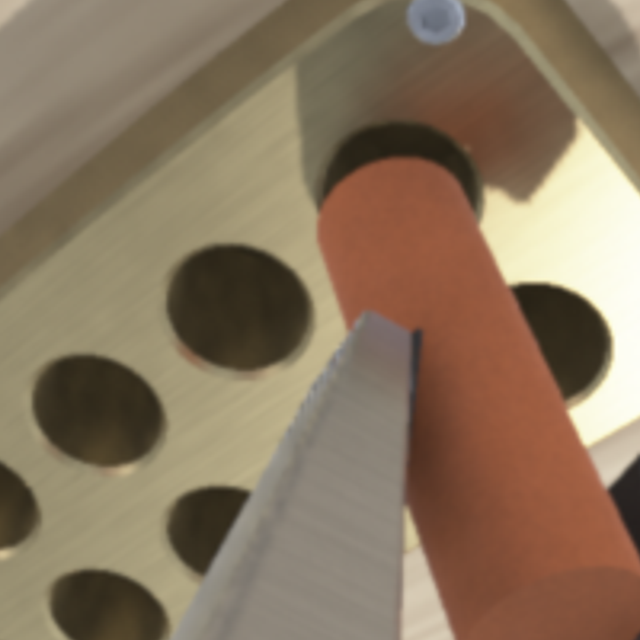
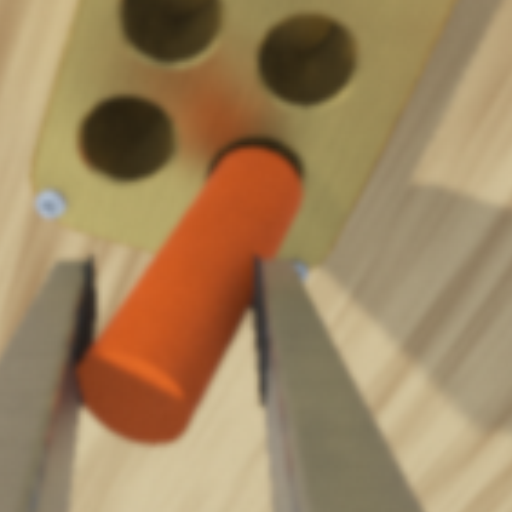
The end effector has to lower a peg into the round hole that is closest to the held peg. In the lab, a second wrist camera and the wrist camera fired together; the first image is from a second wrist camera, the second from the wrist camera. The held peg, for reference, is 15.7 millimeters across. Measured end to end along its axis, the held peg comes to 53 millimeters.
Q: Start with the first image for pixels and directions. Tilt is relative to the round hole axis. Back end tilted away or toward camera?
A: away
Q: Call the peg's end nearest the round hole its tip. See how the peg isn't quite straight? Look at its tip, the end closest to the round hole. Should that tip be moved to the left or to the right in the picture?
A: Right
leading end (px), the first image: (391, 222)
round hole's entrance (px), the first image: (399, 197)
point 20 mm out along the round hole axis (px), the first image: (381, 295)
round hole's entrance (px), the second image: (256, 181)
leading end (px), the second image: (258, 189)
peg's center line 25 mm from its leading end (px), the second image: (208, 272)
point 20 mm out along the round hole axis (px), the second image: (264, 244)
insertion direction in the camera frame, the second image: [0.00, -0.56, 0.83]
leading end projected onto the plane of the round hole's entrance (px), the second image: (256, 177)
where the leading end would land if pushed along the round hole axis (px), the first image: (395, 203)
